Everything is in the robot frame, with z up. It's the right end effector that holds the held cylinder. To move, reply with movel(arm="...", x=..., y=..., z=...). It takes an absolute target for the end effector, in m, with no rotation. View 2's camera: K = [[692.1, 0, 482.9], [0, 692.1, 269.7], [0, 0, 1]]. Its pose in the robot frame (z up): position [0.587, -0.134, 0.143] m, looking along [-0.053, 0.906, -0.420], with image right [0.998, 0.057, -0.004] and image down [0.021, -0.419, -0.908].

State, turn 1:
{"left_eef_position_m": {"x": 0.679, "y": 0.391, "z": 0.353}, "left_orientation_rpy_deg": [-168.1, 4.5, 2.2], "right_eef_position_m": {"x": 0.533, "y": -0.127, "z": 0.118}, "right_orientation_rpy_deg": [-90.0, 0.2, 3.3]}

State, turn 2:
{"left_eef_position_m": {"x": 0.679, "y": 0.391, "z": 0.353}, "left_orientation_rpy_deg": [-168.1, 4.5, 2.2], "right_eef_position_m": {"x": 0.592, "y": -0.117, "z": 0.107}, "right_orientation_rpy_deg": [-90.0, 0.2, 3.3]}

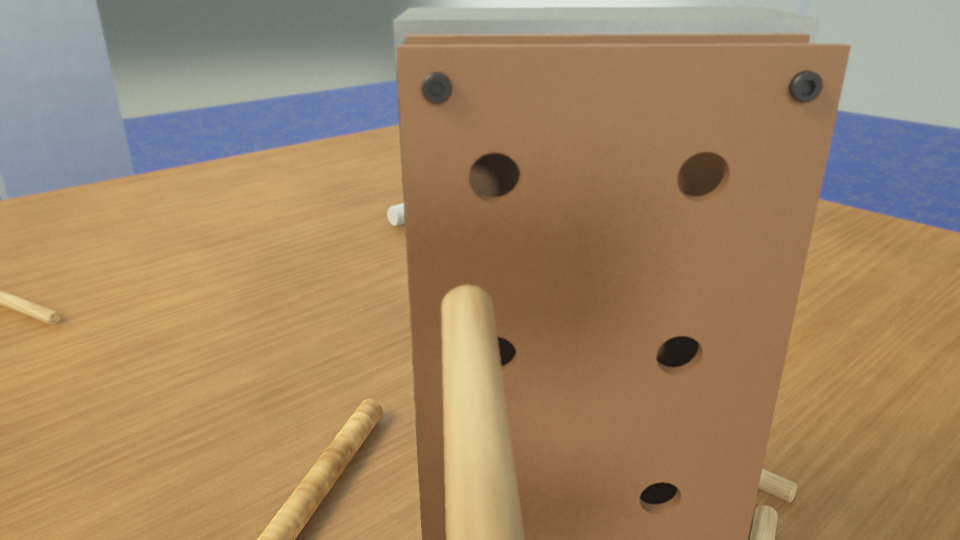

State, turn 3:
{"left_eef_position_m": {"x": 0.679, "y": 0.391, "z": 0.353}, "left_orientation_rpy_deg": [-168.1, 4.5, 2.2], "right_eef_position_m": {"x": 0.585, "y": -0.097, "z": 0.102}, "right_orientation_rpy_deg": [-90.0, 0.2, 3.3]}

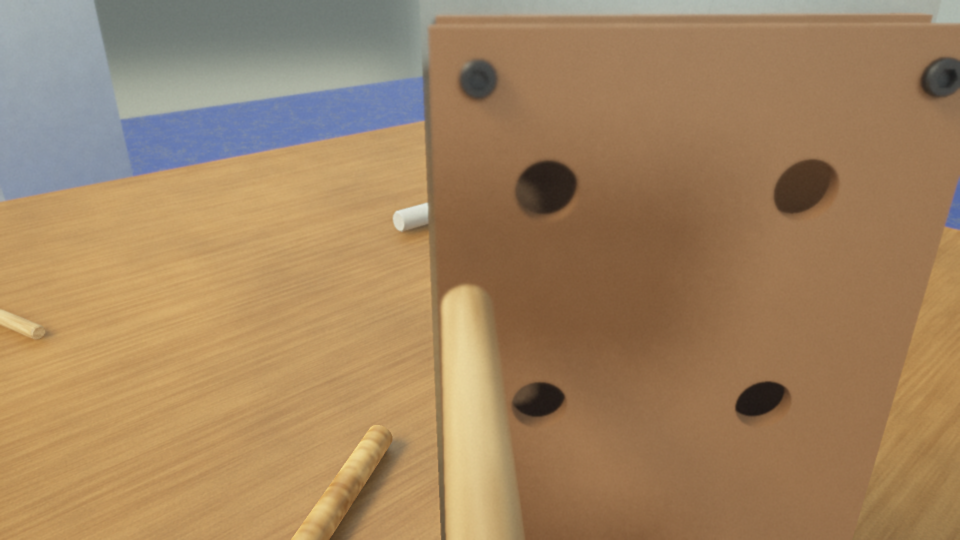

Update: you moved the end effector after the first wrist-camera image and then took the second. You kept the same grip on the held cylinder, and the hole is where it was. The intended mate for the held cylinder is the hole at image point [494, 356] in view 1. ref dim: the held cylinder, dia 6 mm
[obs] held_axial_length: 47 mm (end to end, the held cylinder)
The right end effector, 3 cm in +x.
movel(arm="right", x=0.615, y=-0.097, z=0.102)
